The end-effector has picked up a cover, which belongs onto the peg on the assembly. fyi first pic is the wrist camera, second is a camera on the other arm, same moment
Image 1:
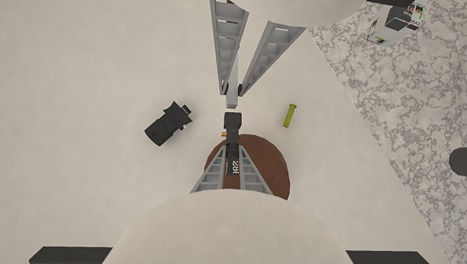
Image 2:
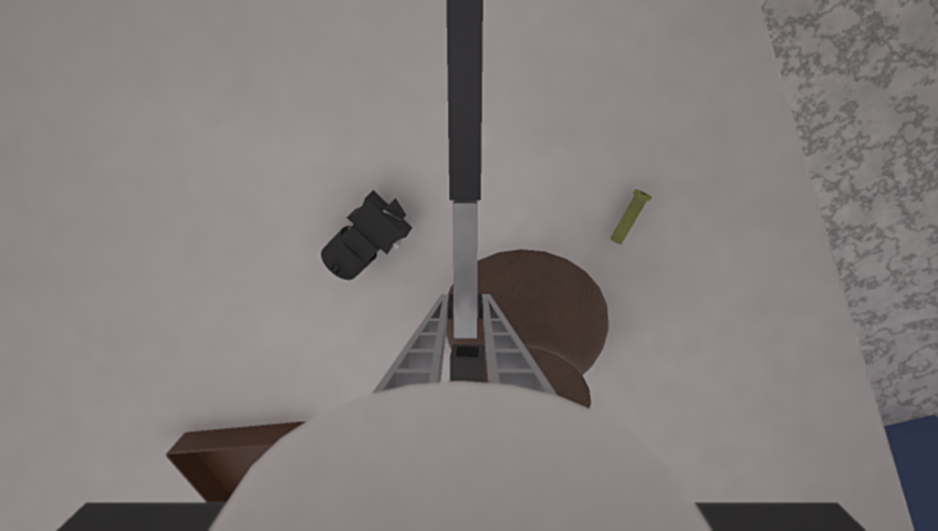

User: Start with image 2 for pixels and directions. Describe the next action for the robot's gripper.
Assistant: Tilt the cover's rear end 3° farther from the camera, pivoting on its leading end. Roll it 4° clockwise, as seen from its rear end. Shift the cover 0.8 mm left and 1.1 mm farther from the camera. Then slide it straight on.
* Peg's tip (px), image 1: (231, 107)
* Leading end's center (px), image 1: (232, 115)
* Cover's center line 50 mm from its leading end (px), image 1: (232, 172)
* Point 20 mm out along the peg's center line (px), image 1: (231, 129)
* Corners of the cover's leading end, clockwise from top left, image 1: (225, 111), (241, 112), (239, 118), (223, 117)
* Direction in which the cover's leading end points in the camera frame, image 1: [0.01, -0.96, 0.27]
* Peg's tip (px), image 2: (465, 334)
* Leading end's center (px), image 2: (467, 351)
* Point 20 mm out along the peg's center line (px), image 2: (465, 374)
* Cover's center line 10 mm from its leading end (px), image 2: (467, 372)
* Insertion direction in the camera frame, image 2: [0.00, -0.94, -0.34]
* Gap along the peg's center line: 7.6 mm
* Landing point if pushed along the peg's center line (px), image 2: (467, 335)
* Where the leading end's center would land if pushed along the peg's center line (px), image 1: (232, 107)
